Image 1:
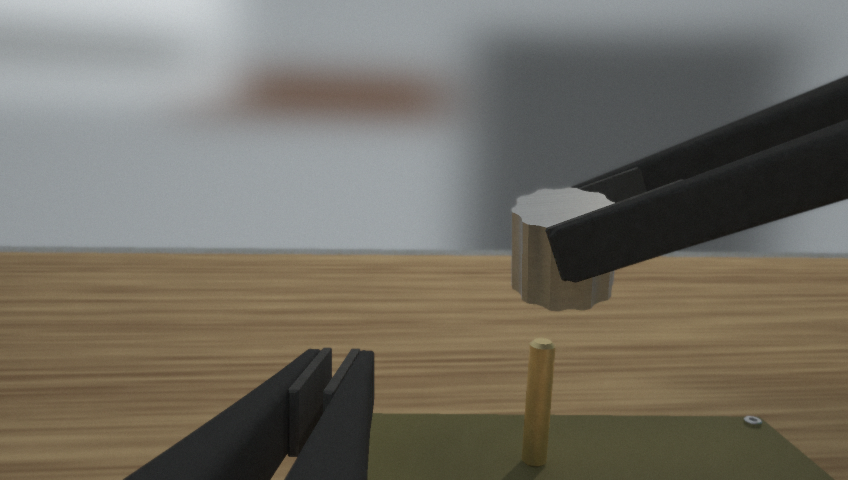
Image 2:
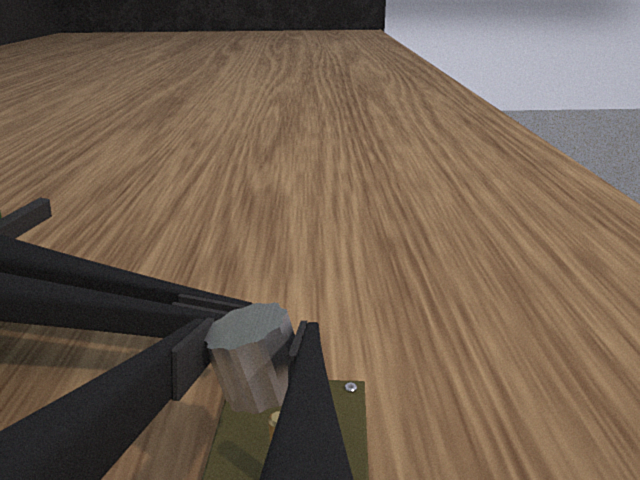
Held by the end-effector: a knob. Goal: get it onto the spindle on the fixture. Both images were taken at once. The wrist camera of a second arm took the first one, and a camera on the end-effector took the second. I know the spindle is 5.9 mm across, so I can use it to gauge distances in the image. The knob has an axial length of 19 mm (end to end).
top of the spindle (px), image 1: [542, 341]
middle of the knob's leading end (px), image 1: [562, 284]
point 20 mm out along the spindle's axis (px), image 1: [549, 255]
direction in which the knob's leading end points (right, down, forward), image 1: [0.06, 0.89, 0.45]
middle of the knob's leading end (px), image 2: [266, 385]
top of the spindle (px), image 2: [278, 416]
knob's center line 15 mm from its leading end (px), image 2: [249, 336]
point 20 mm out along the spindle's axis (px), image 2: [275, 360]
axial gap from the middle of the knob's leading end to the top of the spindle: 14.0 mm
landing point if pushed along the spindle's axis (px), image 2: [269, 424]
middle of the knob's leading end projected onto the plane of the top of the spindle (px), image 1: [557, 344]

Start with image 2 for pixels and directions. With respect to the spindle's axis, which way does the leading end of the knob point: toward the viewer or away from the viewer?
toward

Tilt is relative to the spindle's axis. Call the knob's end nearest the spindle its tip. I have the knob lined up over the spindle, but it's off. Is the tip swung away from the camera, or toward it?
Toward the camera.

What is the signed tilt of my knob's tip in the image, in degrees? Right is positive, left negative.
14°

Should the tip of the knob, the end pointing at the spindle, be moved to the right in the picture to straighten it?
No

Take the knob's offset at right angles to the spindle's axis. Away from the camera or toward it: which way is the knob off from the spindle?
toward

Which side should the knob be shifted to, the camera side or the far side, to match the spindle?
The far side, 2.3 mm.

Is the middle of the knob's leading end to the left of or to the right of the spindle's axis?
left

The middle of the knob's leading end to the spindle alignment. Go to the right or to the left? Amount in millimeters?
right, 2.7 mm

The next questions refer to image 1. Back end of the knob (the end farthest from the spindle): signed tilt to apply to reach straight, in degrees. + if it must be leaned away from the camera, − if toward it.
16°

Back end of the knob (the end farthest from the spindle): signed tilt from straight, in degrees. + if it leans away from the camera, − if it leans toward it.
-16°
